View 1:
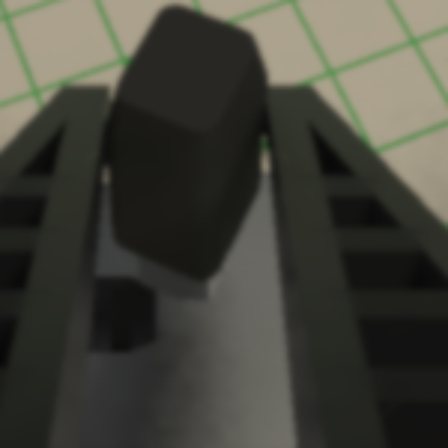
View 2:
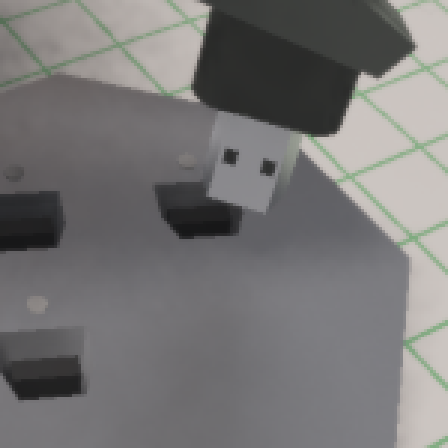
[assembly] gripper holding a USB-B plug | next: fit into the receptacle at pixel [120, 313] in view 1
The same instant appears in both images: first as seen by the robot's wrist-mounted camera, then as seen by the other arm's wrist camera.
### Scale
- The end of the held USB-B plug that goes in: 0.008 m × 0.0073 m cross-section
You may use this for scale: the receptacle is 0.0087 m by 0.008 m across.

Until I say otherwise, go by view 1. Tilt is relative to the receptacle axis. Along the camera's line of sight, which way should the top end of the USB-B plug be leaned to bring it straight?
Toward the camera
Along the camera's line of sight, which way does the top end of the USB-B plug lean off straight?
Away from the camera
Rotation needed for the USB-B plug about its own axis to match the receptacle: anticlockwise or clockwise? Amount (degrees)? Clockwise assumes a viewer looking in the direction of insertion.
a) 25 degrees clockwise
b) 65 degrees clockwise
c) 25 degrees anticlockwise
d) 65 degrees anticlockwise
c
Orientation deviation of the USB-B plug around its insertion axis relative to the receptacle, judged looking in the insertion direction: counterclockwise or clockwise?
clockwise
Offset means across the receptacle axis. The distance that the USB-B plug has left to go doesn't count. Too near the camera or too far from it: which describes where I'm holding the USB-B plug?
Too far from it.
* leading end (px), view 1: (187, 264)
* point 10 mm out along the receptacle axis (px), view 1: (117, 278)
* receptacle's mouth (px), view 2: (201, 208)
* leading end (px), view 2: (243, 181)
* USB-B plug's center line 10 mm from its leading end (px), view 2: (266, 102)
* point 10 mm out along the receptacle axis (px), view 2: (213, 138)
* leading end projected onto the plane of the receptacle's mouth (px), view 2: (227, 260)
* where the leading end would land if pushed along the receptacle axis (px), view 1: (187, 304)
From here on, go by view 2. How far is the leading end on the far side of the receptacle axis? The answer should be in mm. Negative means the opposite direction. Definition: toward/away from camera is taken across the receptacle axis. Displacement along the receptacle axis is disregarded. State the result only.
-6
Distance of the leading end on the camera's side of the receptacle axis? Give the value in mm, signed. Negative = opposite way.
6
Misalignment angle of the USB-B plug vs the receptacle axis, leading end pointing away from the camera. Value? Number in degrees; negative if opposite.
-2
